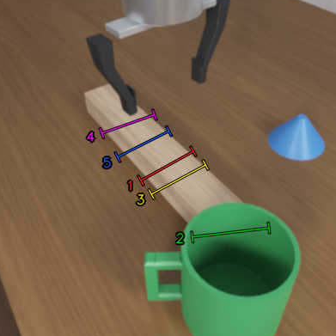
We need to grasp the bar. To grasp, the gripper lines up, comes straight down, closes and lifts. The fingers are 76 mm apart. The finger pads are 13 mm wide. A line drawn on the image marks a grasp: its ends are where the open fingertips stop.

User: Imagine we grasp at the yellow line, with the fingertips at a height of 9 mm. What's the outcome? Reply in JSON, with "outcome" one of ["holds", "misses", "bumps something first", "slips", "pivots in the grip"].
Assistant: {"outcome": "holds"}
